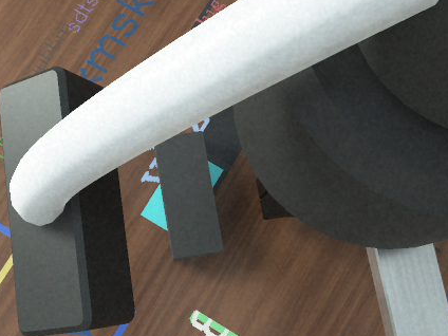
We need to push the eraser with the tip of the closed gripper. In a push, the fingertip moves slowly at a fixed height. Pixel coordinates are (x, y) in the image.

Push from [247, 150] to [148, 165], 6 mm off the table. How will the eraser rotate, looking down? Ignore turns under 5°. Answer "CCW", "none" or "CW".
CCW
